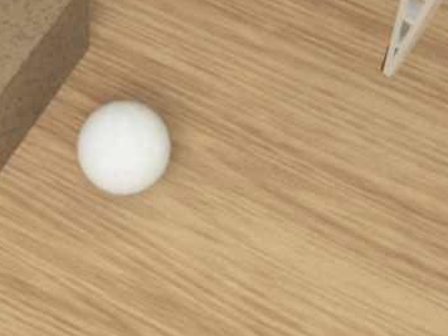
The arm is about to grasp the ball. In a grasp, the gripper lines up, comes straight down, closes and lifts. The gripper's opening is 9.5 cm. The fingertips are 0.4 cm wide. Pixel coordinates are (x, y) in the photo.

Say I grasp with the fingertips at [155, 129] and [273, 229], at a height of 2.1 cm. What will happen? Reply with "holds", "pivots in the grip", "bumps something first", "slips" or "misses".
bumps something first
